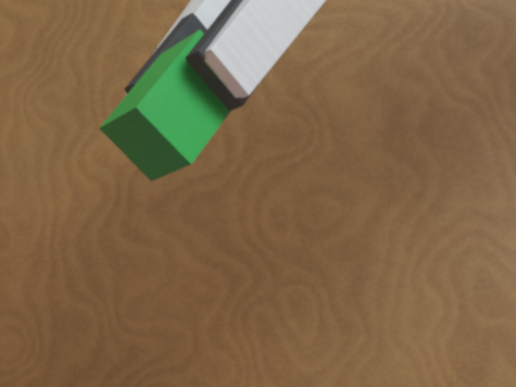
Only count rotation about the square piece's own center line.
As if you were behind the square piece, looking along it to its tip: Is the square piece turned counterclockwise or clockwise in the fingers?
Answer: Clockwise
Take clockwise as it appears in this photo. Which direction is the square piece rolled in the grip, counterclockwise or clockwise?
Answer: Counterclockwise
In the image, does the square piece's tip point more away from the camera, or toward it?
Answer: Toward
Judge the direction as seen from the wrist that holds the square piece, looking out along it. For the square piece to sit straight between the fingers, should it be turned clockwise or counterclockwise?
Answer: Counterclockwise
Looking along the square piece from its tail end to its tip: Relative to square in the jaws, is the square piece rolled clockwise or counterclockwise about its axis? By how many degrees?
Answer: 3.9 deg clockwise
